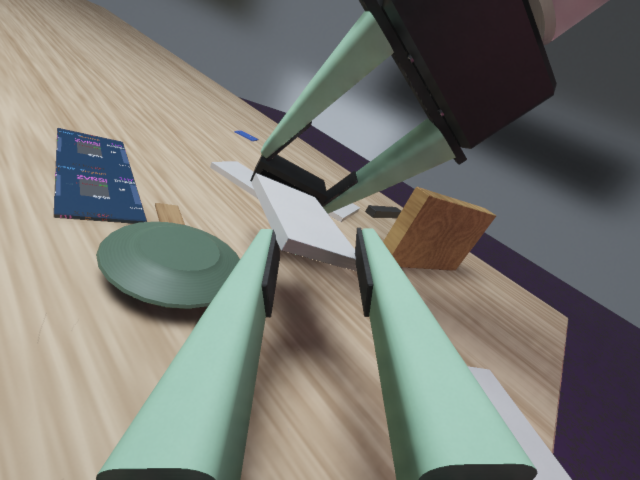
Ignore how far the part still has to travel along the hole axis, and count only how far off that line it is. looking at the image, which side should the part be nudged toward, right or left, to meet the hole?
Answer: right
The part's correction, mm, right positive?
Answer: 2.9 mm
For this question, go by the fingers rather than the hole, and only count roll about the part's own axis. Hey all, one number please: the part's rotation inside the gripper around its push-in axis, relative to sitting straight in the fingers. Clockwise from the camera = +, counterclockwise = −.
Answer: 31°
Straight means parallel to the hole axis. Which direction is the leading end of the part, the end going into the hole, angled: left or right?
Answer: left
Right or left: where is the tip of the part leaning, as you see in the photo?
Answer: left
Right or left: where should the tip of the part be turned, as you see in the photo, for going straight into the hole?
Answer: right
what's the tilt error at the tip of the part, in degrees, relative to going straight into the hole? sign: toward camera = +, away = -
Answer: +2°
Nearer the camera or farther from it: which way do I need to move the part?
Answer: Farther from it.
